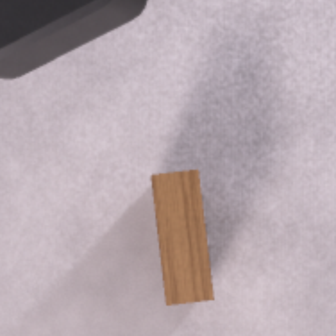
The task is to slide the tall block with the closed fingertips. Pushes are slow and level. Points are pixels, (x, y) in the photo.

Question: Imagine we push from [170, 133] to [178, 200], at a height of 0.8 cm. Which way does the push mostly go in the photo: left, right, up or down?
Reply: down

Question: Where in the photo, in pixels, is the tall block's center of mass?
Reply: [182, 235]

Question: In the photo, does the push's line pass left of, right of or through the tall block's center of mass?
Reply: Through it

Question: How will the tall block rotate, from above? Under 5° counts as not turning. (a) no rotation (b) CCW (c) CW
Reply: a
